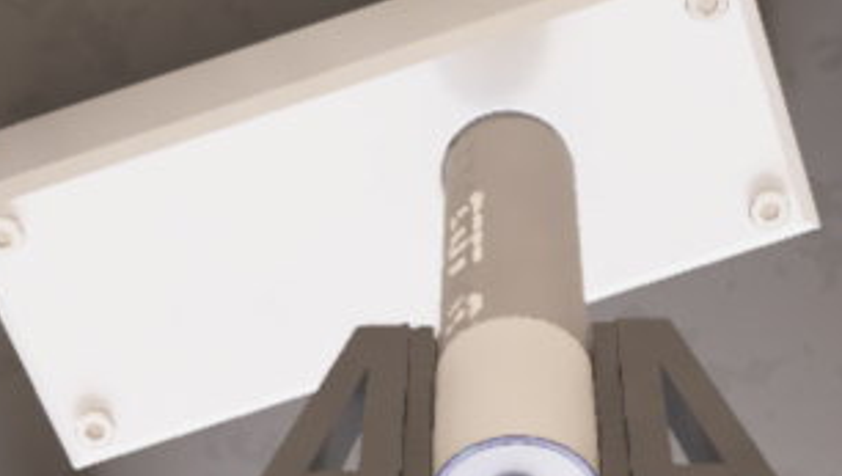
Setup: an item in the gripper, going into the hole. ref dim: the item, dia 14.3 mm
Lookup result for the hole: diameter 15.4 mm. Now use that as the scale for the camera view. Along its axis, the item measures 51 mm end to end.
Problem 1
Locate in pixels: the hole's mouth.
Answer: (506, 172)
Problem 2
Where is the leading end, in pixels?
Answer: (510, 171)
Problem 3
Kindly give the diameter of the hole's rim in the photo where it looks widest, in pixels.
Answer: 133 px
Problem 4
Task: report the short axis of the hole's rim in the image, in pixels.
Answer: 122 px
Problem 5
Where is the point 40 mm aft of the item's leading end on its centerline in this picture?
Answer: (514, 420)
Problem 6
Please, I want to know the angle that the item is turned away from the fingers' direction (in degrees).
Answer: 0 deg
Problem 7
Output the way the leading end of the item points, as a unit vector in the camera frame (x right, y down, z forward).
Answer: [-0.02, -0.51, 0.86]
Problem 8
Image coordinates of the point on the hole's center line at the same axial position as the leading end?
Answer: (511, 202)
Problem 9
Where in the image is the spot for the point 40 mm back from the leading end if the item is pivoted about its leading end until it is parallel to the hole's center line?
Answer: (538, 344)
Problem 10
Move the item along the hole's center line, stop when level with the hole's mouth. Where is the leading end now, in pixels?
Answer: (505, 143)
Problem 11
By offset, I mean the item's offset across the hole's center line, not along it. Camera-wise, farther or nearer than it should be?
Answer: Nearer
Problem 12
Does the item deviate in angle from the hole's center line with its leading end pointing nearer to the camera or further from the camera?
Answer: nearer
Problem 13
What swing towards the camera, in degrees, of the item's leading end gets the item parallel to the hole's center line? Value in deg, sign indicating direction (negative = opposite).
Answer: -11
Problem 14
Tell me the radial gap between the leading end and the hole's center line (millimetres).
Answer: 3.7 mm
